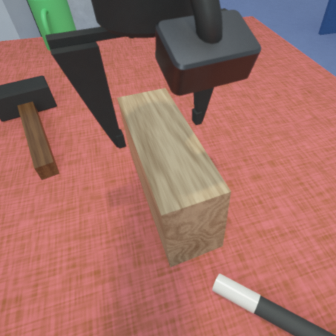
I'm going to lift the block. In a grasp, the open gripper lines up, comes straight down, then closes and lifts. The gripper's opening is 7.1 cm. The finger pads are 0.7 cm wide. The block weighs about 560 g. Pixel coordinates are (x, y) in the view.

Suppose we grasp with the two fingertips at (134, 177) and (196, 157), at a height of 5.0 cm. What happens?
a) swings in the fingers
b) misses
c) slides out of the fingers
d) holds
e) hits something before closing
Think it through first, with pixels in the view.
Way in: clear.
The fingers overlap it by 4.3 cm from their tips.
Width at the pads: 5.8 cm
Once gripped, the pads press on it head-on.
Weight: about 560 g
Center of mass: (167, 168), 0.4 cm horizontally from the middle of where it's gripped
The pads can hold that.
Answer: d
